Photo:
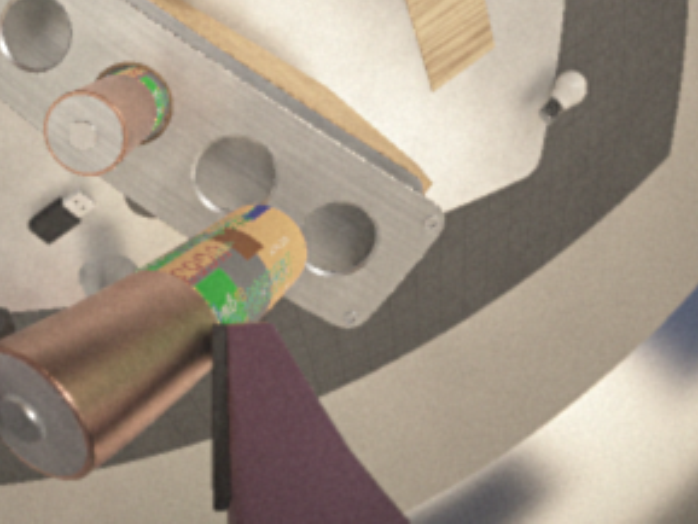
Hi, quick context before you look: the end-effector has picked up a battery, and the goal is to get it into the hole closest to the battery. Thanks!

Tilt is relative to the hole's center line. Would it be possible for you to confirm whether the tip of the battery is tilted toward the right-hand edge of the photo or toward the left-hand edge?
It is tilted toward the right-hand edge.
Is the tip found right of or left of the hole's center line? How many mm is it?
right, 10.1 mm
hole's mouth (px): [234, 176]
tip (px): [261, 248]
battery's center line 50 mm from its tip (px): [122, 355]
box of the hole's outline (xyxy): [195, 138, 275, 212]
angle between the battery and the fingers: 38.9°
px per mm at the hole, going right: 3.4
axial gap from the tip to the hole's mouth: 46.0 mm
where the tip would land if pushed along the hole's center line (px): [268, 183]
